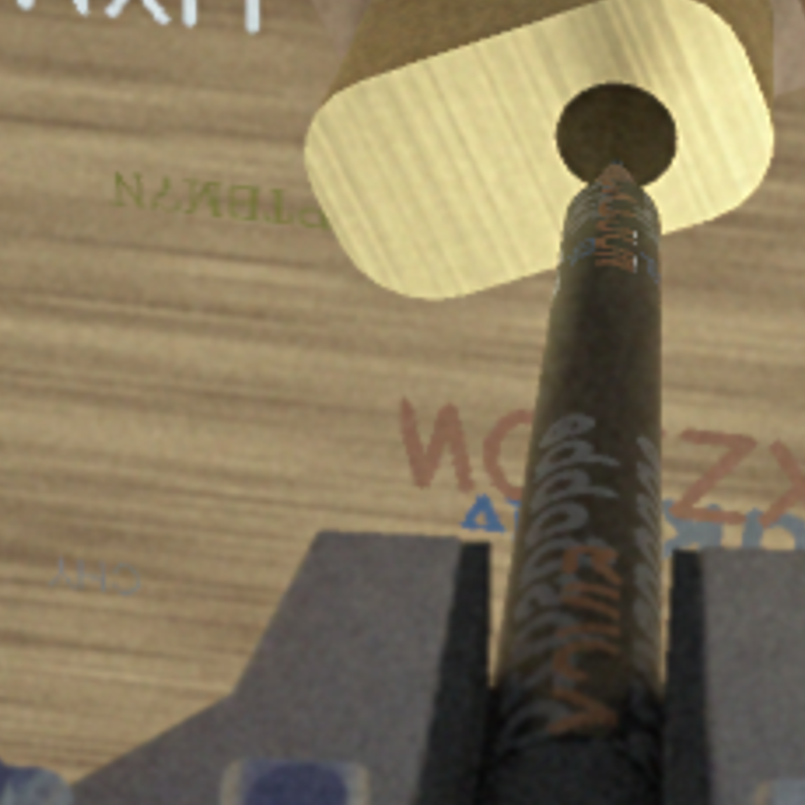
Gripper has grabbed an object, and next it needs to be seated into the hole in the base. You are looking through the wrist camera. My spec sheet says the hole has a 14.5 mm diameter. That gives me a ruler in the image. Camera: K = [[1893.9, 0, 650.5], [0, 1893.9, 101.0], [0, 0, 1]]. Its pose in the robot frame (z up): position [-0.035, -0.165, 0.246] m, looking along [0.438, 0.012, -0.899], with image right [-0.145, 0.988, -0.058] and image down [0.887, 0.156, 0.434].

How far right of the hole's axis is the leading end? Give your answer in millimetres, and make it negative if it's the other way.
0.5

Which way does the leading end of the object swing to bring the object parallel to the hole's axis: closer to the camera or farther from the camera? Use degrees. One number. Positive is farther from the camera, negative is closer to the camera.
-12

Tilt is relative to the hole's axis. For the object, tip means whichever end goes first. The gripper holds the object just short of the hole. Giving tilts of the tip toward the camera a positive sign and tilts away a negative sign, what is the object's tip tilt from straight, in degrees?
-12°

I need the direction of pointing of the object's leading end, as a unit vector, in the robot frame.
[0.21, -0.02, -0.98]

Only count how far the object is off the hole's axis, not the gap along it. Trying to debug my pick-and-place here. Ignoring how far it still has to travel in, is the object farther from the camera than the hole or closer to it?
Farther

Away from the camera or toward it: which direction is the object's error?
Away from the camera.

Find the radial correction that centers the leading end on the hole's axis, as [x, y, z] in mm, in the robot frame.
[-3.1, -0.5, 0.0]
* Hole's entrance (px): (616, 138)
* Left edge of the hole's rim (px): (555, 128)
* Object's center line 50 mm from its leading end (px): (605, 311)
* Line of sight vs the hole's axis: 27°
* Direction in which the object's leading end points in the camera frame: [0.00, -0.24, 0.97]

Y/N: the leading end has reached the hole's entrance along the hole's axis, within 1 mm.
Yes
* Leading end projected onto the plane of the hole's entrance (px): (617, 162)
